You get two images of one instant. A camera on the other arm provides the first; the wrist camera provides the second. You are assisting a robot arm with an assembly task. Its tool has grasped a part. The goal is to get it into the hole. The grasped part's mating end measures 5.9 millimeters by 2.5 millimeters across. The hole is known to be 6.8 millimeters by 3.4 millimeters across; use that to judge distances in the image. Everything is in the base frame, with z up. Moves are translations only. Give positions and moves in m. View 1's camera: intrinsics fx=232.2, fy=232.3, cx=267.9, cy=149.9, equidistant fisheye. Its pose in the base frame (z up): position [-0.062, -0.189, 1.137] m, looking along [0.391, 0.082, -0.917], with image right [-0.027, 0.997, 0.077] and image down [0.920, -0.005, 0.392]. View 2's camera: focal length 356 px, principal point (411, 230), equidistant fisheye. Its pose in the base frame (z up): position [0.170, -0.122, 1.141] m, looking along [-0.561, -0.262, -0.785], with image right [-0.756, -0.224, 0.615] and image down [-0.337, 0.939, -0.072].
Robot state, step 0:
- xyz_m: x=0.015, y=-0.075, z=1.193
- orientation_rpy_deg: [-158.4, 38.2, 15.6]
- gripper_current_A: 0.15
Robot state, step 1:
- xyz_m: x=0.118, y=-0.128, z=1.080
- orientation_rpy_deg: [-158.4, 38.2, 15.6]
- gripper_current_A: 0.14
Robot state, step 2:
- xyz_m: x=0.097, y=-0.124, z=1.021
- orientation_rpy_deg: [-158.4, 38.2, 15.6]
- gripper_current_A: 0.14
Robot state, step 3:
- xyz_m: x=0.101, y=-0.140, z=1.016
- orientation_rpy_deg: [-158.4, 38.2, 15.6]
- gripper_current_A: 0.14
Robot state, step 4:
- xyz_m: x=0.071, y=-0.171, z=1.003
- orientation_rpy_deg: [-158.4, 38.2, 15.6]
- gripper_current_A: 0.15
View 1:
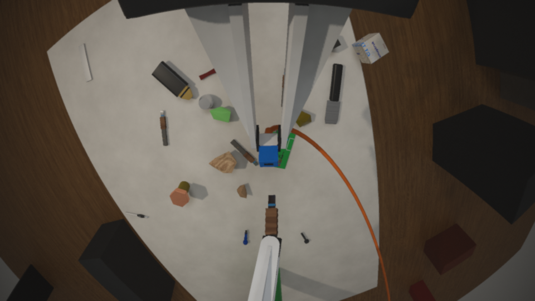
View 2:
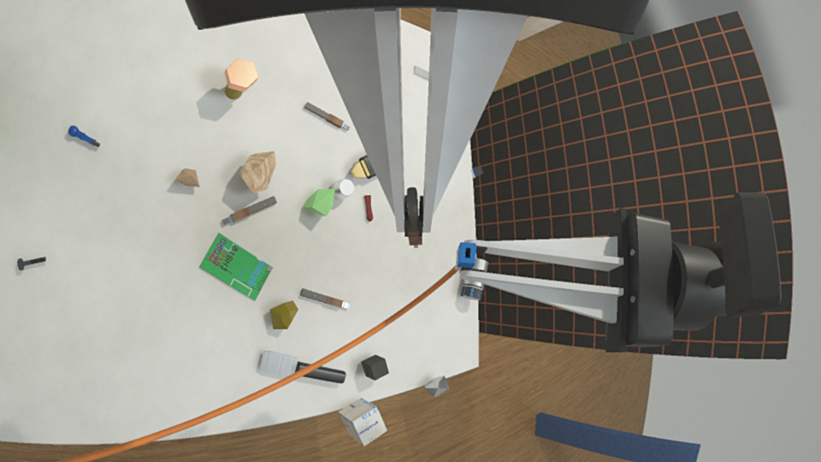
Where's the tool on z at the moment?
1.003 m

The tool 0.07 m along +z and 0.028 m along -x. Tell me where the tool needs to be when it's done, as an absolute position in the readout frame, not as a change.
x=0.043, y=-0.171, z=1.073

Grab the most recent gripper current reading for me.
0.15 A

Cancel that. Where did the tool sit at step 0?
x=0.015, y=-0.075, z=1.193
